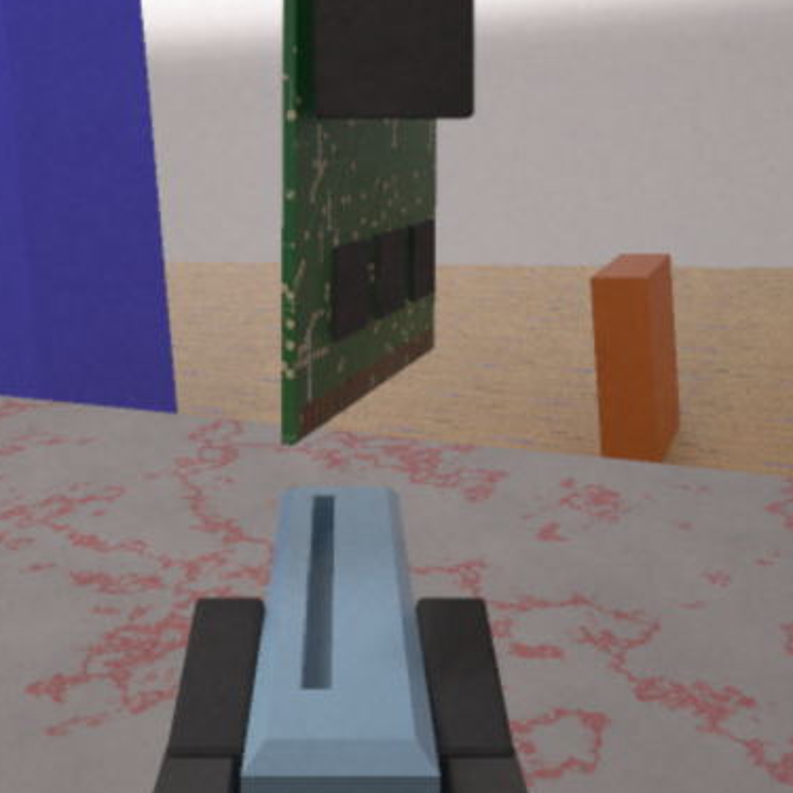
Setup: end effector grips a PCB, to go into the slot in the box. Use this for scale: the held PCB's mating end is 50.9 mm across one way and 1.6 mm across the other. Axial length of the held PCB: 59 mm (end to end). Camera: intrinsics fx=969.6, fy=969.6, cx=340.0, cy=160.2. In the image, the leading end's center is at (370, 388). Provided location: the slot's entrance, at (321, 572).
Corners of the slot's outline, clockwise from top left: (314, 494), (334, 494), (331, 688), (301, 688)
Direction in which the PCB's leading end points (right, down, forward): [-0.01, 1.00, 0.05]
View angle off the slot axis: 63°
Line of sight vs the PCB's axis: 74°
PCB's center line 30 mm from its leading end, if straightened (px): (371, 172)
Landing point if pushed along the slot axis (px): (370, 571)
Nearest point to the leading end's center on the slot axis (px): (321, 389)
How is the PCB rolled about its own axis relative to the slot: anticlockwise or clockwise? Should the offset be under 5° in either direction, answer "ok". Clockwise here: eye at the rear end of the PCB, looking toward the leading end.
Clockwise
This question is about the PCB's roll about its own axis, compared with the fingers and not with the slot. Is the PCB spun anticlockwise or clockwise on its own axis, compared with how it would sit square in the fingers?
Clockwise
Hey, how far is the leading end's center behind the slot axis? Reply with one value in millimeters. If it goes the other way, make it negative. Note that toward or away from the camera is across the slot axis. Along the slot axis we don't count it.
+0.4
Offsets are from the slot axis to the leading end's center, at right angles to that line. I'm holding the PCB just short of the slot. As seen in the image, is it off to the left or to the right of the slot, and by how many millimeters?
To the right, 6.9 mm
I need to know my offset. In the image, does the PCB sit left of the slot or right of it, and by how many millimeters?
Right of it, 6.9 mm
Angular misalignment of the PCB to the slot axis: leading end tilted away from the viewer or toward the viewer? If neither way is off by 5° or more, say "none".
none
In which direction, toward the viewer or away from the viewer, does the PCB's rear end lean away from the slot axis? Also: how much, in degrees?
Away, 1°
